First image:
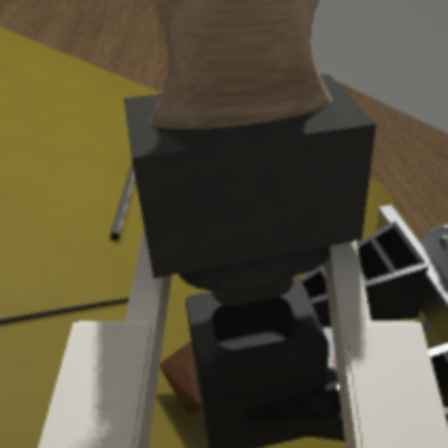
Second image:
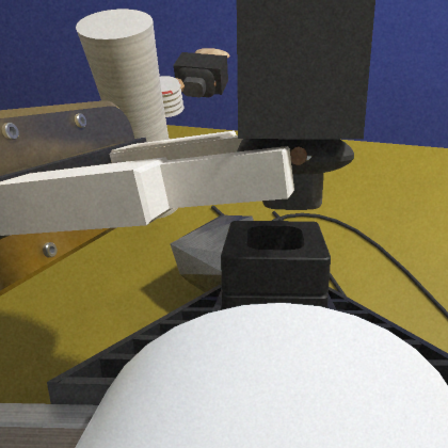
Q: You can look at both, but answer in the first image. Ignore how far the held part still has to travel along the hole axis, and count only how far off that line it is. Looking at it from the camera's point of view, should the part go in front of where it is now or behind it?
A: front
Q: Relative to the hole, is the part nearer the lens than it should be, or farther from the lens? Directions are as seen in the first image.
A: Farther
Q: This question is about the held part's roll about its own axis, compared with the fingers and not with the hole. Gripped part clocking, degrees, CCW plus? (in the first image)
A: +14°
